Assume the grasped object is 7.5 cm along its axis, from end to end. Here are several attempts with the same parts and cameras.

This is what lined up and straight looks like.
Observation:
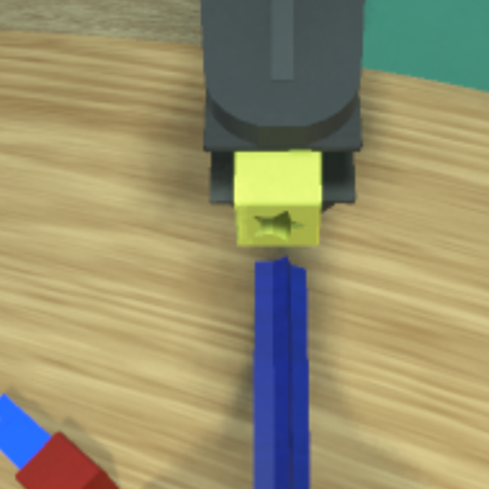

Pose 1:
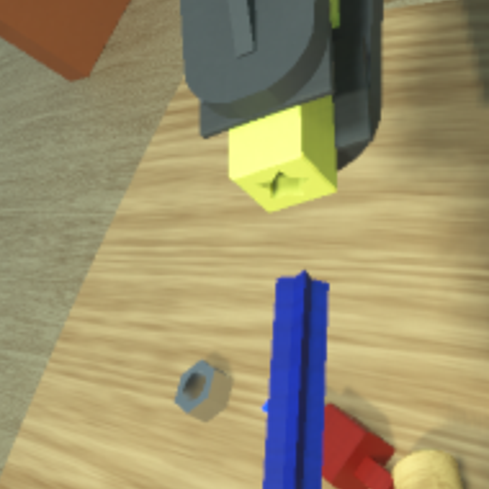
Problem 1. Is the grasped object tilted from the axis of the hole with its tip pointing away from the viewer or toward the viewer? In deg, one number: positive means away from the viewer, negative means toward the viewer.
7
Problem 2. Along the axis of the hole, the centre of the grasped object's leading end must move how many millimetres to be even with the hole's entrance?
16.2 mm

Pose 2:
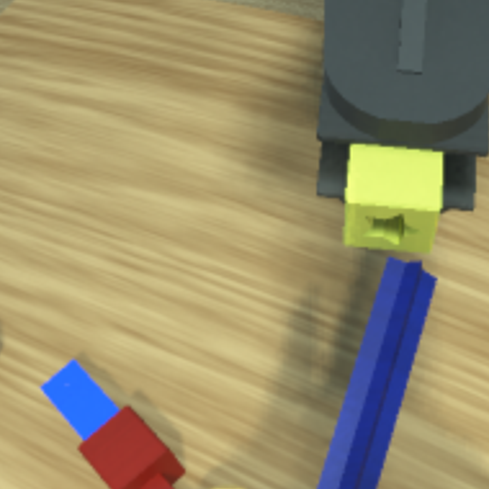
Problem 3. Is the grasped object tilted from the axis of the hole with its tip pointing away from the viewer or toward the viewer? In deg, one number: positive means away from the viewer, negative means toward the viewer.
-2
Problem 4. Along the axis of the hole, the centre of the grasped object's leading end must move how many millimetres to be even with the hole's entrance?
2.0 mm

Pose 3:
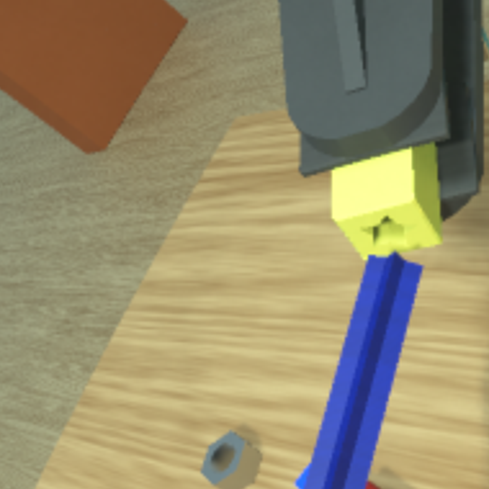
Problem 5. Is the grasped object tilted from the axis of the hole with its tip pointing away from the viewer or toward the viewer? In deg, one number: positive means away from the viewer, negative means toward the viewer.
-8
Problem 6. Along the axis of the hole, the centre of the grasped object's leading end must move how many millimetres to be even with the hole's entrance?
6.7 mm
